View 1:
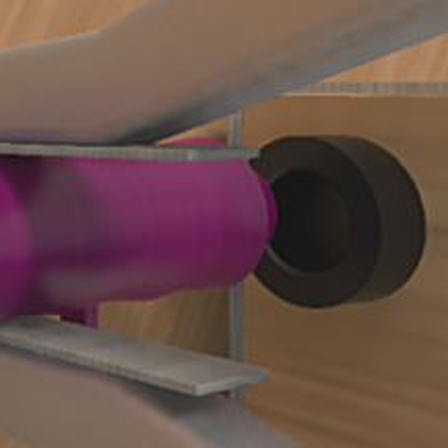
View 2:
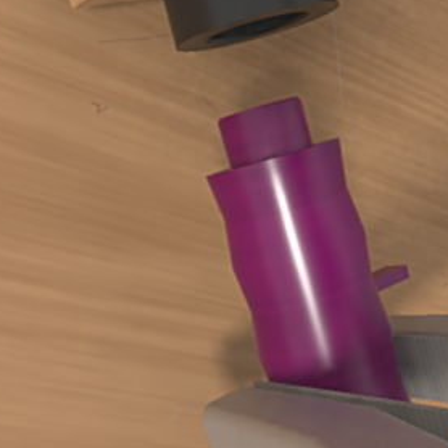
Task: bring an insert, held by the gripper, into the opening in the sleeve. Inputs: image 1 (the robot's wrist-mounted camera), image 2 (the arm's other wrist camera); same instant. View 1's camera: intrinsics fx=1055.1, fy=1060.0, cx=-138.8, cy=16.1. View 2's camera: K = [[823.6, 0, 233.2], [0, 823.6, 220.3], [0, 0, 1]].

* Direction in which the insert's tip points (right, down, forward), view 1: [0.85, 0.03, 0.53]
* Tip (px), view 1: [239, 208]
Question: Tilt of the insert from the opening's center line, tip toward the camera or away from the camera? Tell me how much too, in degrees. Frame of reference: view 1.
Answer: 0 degrees
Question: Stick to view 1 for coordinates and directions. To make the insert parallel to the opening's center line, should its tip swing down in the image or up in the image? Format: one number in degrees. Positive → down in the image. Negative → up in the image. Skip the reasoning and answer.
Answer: 1
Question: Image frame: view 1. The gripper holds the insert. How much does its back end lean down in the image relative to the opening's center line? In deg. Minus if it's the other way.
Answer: 1
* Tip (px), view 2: [258, 108]
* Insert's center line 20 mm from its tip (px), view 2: [295, 241]
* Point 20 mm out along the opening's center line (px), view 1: [205, 228]
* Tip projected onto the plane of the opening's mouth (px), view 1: [289, 205]
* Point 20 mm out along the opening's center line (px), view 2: [292, 164]
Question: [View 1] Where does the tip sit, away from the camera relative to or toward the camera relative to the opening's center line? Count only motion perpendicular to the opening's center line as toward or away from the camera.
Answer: Away
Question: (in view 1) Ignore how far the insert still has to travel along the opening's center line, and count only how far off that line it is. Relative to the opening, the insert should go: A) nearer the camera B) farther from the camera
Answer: A
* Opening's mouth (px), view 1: [301, 221]
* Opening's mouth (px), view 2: [257, 28]
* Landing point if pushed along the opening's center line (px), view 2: [238, 33]
